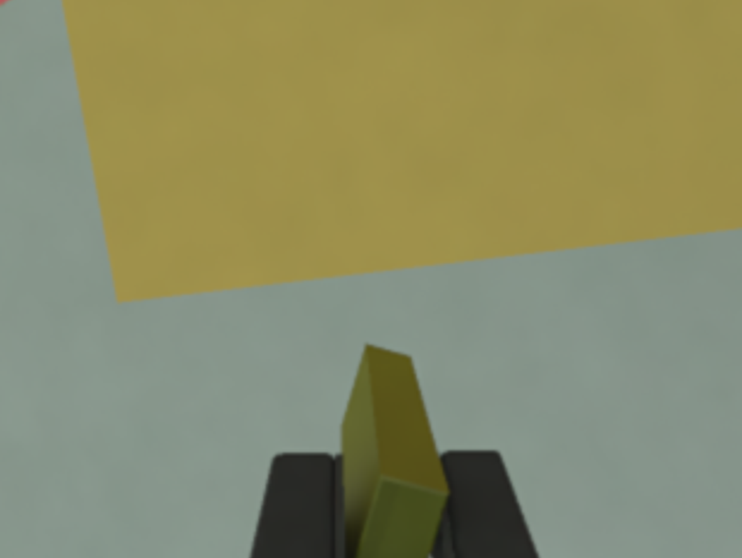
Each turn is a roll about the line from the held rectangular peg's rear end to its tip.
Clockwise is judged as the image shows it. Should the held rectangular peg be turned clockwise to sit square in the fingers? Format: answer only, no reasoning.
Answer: No
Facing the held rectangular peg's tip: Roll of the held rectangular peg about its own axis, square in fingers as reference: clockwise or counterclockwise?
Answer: Counterclockwise
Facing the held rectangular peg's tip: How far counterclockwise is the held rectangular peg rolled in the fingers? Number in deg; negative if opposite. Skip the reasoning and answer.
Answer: 17
